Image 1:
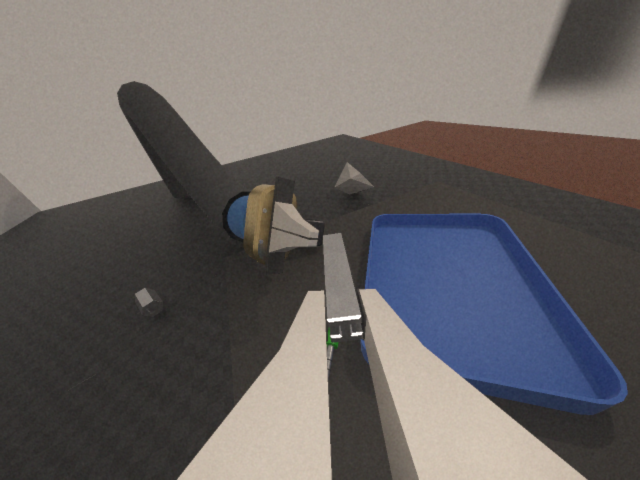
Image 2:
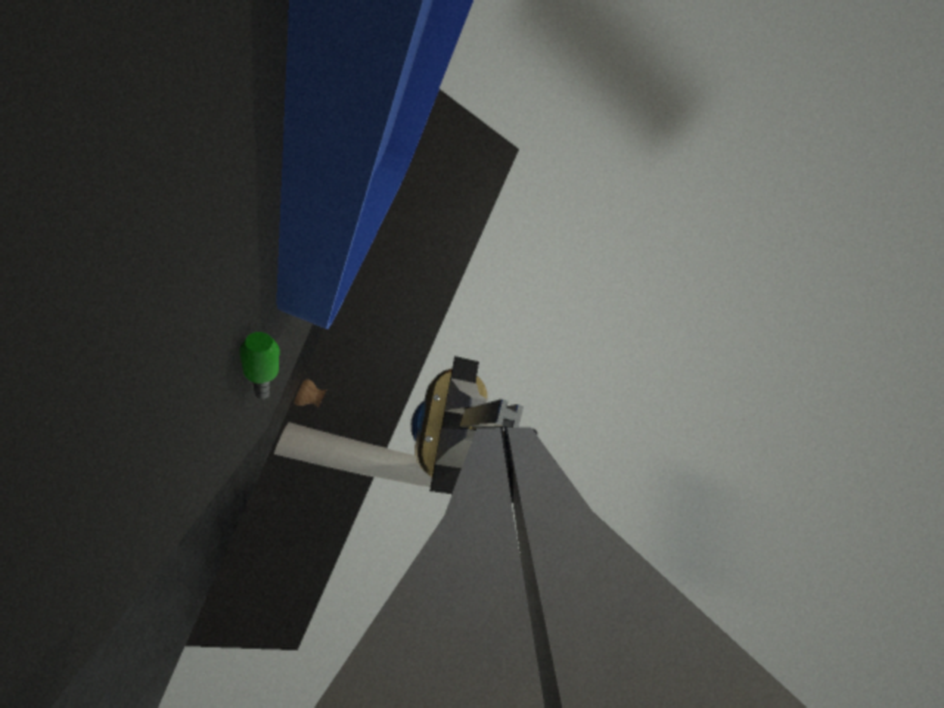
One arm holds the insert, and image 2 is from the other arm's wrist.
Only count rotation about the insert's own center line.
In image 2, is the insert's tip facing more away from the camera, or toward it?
toward
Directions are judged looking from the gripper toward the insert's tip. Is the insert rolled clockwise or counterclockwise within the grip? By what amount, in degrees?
counterclockwise, 7 degrees
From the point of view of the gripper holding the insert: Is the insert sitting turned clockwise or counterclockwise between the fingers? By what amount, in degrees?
counterclockwise, 7 degrees
